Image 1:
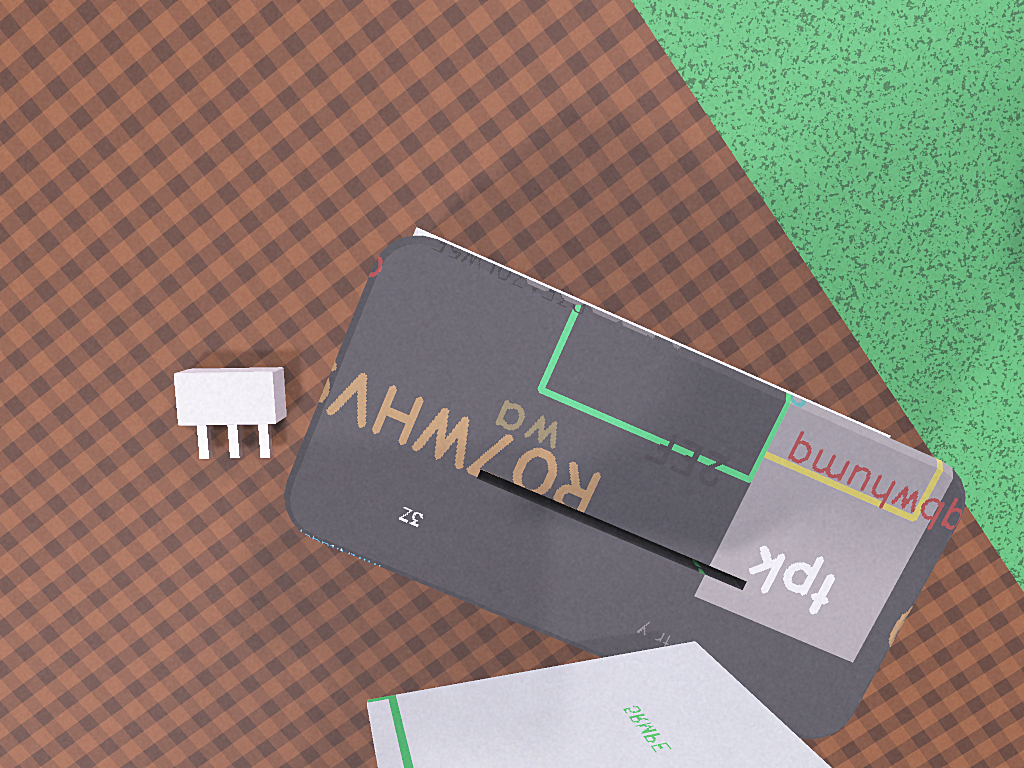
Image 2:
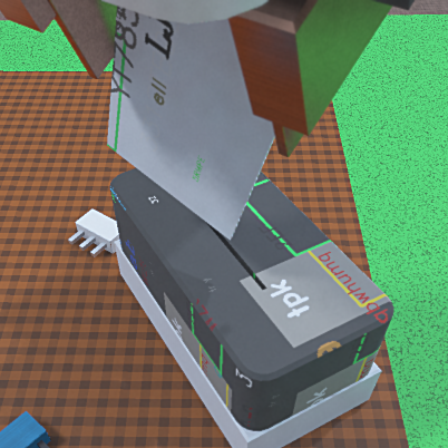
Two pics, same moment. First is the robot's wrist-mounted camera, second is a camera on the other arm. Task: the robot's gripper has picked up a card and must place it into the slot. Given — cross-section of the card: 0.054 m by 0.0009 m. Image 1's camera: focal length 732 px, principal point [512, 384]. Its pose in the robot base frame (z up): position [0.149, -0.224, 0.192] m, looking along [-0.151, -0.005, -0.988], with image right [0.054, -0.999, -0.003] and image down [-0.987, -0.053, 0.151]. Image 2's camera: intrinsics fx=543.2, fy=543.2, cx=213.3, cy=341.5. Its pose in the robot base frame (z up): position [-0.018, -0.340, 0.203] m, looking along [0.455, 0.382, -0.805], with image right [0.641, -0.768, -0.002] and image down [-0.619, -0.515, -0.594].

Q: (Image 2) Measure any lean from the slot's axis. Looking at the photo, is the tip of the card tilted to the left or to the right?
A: To the left.
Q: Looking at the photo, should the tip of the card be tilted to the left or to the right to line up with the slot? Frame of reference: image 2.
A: To the right.
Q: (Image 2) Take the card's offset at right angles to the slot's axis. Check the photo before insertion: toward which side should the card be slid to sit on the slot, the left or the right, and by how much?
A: The right, 19.8 mm
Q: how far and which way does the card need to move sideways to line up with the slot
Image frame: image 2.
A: 19.8 mm right
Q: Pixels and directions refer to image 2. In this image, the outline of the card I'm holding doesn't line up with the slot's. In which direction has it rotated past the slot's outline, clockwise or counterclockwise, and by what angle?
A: Counterclockwise, 24°.
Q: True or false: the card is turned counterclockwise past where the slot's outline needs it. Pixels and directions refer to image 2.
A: True
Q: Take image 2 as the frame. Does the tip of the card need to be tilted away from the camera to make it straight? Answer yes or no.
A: no
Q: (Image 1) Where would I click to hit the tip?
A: [541, 670]
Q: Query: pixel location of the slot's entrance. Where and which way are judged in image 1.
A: [613, 530]
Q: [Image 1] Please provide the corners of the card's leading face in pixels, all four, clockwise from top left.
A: [376, 697], [687, 642], [686, 647], [376, 703]
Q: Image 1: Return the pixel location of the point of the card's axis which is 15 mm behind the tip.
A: [576, 727]
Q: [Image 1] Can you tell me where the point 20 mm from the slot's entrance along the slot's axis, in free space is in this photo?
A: [629, 573]
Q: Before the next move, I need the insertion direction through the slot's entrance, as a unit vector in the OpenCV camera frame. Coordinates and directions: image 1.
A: [0.00, -0.15, 0.99]
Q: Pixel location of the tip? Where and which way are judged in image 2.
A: [168, 191]
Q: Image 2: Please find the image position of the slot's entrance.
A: [225, 242]
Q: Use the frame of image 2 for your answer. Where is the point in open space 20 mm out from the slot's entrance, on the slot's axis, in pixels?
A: [226, 199]
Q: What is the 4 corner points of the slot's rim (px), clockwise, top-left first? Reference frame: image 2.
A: [189, 202], [193, 200], [266, 287], [261, 289]
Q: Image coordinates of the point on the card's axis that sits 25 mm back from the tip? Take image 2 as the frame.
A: [181, 135]
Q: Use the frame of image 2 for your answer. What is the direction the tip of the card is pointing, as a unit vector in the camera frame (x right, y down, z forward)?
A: [-0.22, 0.42, 0.88]
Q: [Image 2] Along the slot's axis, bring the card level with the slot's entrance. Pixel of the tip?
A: [173, 246]
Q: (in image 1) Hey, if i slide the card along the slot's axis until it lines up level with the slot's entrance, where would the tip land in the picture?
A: [536, 599]
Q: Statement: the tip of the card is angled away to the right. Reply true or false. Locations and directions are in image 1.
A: false
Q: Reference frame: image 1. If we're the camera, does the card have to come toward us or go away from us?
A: toward us
